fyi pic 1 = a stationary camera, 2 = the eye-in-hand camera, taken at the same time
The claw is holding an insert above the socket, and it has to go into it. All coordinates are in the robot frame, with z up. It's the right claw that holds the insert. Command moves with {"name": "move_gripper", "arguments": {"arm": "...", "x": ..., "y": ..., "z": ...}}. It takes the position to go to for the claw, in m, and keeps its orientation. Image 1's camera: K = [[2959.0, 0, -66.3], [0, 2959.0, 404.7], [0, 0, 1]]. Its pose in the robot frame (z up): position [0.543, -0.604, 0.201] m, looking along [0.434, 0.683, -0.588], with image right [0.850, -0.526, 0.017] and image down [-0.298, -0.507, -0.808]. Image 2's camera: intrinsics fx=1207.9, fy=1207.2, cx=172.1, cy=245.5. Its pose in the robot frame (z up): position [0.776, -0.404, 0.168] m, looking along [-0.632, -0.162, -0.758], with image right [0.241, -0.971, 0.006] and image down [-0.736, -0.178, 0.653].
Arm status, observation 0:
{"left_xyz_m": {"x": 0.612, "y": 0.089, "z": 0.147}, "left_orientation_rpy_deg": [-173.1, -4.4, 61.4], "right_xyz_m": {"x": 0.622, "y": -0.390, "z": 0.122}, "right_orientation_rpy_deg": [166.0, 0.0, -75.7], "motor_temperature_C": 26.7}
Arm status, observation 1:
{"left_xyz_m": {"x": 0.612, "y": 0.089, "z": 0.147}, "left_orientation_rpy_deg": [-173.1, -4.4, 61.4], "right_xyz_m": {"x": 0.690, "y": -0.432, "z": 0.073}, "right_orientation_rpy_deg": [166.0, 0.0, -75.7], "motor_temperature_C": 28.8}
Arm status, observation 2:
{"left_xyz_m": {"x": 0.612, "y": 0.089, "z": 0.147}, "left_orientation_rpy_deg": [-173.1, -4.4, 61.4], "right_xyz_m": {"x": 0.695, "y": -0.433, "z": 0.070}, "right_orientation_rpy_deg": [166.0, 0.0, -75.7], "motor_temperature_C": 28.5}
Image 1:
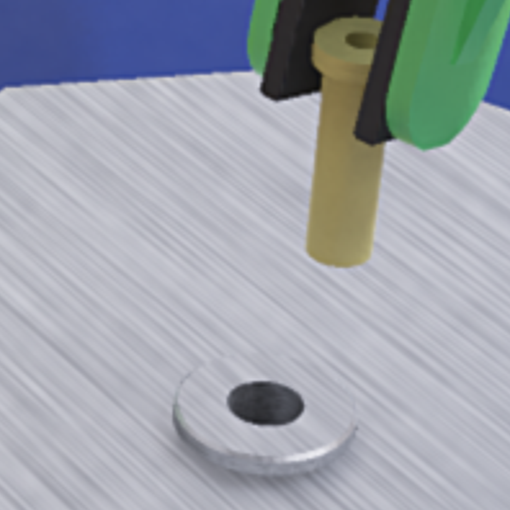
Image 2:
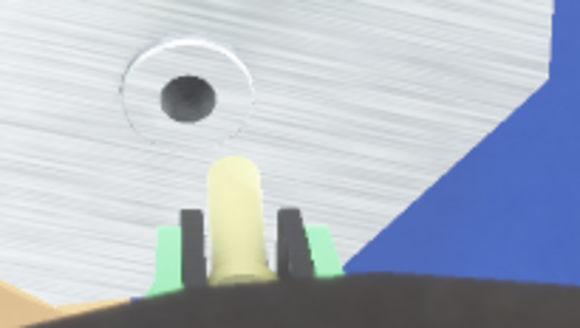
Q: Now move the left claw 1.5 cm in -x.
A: {"name": "move_gripper", "arguments": {"arm": "left", "x": 0.597, "y": 0.089, "z": 0.147}}

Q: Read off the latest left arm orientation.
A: [-173.1, -4.4, 61.4]
